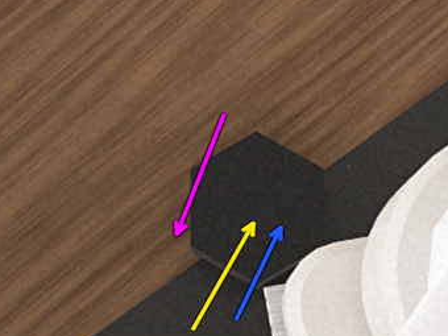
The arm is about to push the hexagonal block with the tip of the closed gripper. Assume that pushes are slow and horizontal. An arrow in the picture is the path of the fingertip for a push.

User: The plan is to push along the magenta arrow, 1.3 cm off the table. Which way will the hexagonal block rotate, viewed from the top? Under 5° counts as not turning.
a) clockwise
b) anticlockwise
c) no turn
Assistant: b
